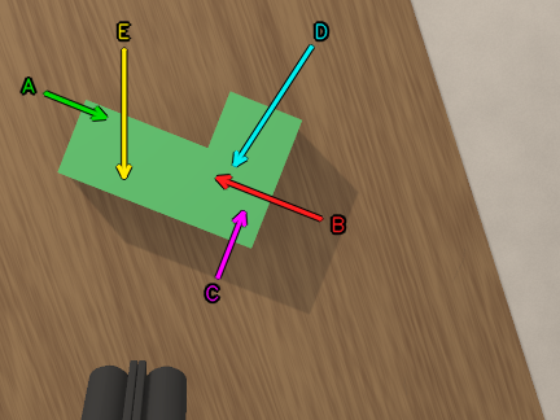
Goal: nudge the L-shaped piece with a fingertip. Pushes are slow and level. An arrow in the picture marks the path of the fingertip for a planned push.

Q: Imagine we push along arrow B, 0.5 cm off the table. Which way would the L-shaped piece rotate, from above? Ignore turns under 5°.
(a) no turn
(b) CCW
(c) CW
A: a
